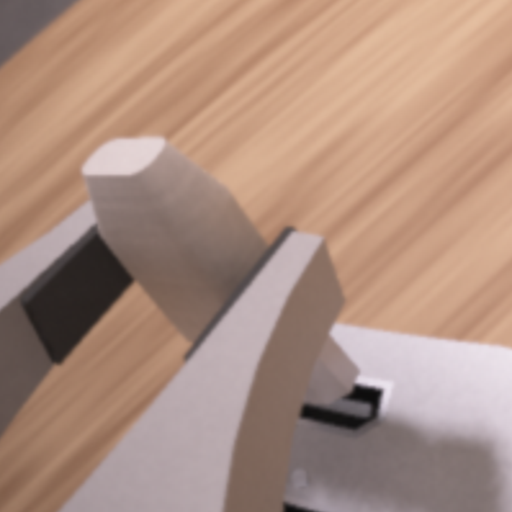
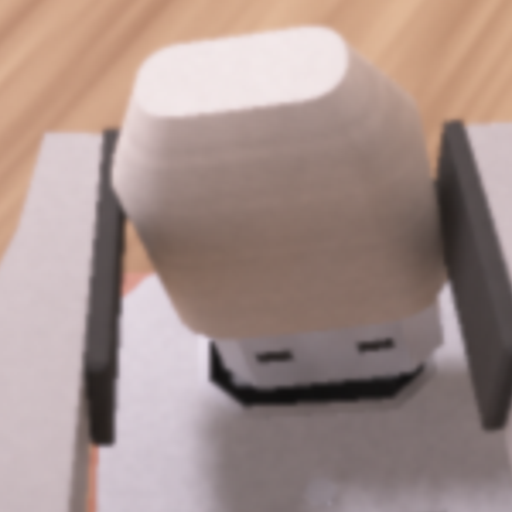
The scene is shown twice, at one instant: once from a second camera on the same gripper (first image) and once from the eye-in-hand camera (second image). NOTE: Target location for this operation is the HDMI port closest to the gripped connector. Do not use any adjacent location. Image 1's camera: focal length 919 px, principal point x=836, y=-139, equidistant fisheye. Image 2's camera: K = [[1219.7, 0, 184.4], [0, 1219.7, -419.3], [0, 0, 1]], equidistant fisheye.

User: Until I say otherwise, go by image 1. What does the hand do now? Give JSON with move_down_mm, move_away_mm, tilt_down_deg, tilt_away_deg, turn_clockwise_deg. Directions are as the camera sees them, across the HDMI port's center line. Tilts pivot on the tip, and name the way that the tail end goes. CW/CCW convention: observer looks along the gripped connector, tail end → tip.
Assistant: {"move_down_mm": 0.3, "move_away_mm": 1.1, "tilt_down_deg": 14, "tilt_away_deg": -14, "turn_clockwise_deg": 0}
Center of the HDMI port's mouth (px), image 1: x=320, y=399
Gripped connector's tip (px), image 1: x=300, y=383
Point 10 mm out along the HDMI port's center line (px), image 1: x=264, y=364
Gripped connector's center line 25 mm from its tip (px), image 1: x=145, y=189
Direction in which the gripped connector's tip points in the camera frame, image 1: [0.24, 0.89, 0.38]
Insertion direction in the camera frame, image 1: [0.09, 0.75, 0.65]
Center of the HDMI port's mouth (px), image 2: x=316, y=369
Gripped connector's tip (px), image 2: x=335, y=353
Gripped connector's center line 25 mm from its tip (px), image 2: x=255, y=117
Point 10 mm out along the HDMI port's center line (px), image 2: x=316, y=338
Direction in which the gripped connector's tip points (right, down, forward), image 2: [0.24, 0.89, 0.38]
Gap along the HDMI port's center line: 5.4 mm
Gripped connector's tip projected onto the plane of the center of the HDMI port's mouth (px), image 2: x=334, y=369
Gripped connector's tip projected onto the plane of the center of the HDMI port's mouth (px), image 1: x=329, y=401
